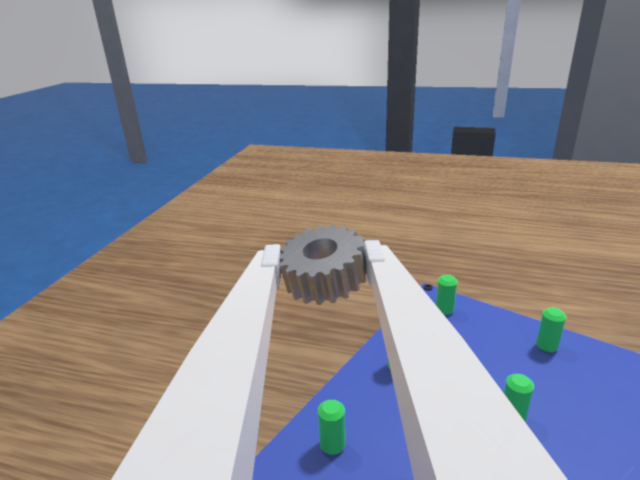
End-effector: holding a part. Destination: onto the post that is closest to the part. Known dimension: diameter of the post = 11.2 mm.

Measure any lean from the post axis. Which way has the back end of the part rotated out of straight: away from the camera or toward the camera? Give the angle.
Toward the camera, 5°
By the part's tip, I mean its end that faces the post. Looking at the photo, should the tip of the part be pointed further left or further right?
It should be pointed further left.
